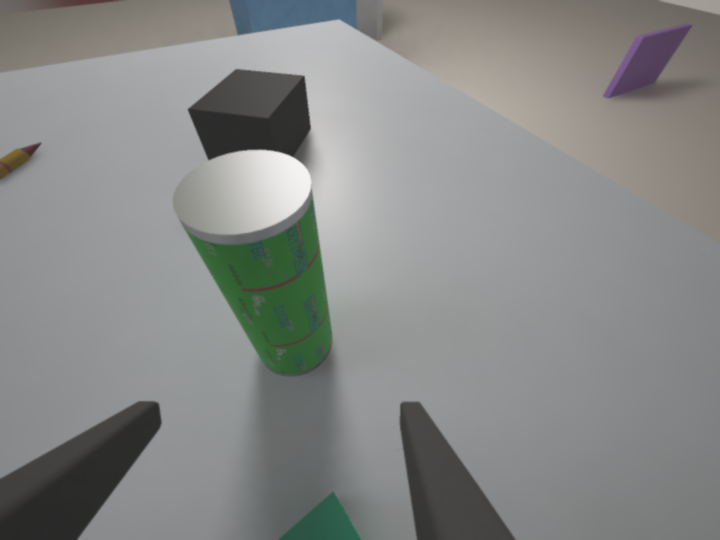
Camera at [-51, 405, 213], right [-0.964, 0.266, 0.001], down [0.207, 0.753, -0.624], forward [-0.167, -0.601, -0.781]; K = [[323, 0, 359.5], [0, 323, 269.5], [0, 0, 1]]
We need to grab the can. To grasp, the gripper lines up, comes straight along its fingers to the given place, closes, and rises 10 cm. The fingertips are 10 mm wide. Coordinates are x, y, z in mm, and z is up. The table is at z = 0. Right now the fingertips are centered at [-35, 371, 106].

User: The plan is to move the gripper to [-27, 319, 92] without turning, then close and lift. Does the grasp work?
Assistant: No.

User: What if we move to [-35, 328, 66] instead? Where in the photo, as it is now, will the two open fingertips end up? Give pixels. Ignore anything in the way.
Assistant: [209, 347] and [362, 347]

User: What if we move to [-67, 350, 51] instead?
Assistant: [286, 381] and [435, 381]
